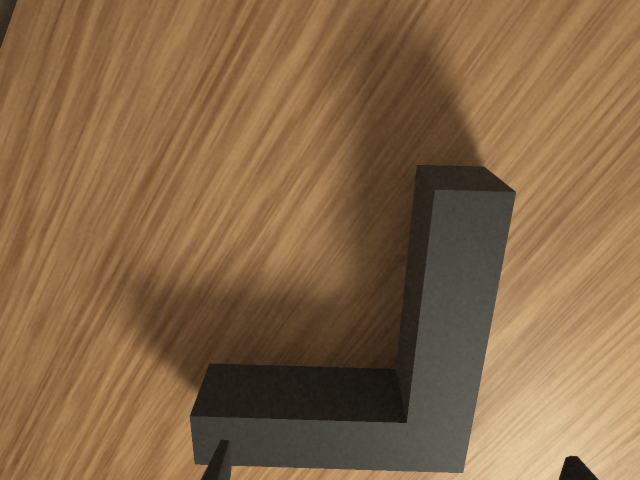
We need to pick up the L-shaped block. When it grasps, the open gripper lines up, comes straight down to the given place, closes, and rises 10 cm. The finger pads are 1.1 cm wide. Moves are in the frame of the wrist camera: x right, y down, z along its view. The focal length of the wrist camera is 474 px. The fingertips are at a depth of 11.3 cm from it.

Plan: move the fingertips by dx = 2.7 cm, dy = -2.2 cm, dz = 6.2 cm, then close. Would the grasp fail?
No.

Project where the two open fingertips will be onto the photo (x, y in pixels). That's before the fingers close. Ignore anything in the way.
(335, 319) and (549, 329)

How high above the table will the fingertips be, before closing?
2.1 cm

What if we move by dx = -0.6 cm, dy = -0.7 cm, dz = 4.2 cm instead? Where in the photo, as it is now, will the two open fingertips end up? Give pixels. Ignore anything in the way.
(236, 376) and (478, 387)
